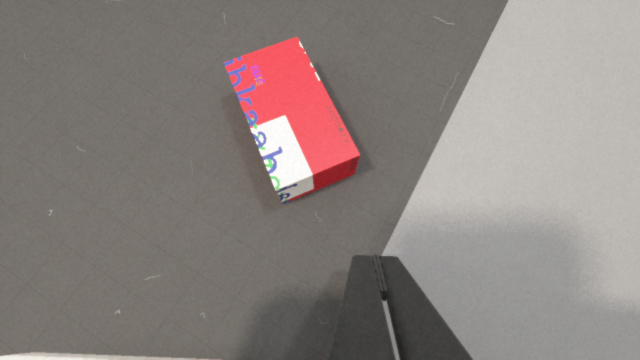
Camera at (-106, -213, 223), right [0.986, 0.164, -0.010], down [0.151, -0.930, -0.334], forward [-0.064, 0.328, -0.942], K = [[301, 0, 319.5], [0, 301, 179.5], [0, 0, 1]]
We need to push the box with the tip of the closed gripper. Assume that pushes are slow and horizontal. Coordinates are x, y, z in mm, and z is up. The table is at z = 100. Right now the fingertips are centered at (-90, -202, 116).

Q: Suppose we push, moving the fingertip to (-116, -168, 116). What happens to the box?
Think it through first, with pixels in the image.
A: The push goes from (374, 259) to (316, 160).
In the image, it goes mostly up.
The center of mass is at (290, 119). Projected to the push's height, it's at (288, 112).
The push's line passes through the center of mass.
Pushing up, through the center of mass, slides it with almost no turn.
Answer: It slides along with almost no turn.
